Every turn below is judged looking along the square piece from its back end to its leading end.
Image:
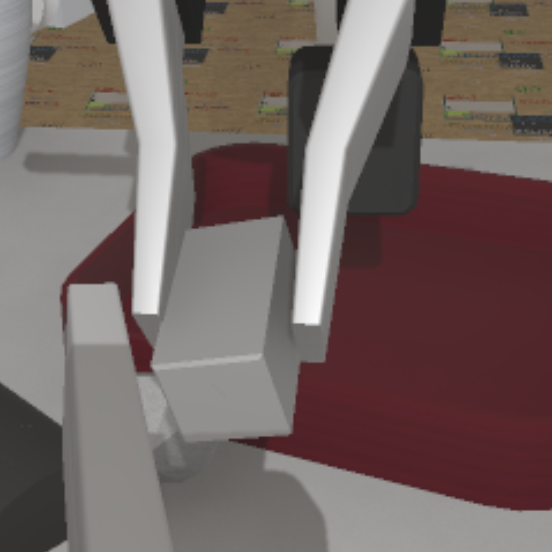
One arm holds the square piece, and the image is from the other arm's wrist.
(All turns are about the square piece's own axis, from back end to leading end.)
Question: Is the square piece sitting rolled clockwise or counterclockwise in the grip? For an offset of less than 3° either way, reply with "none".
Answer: clockwise
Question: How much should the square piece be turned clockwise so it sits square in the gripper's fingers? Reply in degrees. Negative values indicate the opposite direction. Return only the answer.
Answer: -13.6
